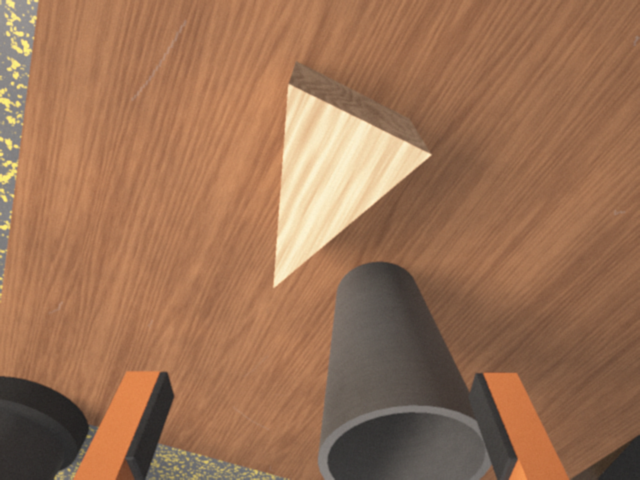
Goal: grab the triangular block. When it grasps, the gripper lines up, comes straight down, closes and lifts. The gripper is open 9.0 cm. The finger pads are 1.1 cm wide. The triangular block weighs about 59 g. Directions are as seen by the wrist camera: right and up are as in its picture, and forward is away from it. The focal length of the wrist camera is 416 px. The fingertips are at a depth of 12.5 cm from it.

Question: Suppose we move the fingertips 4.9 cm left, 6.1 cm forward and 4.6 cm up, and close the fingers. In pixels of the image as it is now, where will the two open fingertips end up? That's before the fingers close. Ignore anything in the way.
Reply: [111, 234] and [313, 234]

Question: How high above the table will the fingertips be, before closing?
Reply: 2.7 cm

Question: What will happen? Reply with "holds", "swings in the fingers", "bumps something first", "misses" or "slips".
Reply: bumps something first

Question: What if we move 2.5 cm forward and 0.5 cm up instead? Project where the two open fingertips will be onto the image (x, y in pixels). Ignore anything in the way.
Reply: [196, 344] and [445, 345]

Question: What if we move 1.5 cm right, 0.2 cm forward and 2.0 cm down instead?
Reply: [222, 447] and [518, 449]

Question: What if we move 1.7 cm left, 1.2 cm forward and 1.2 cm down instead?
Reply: [133, 406] and [405, 407]

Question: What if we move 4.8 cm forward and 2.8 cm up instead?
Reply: [212, 276] and [429, 276]
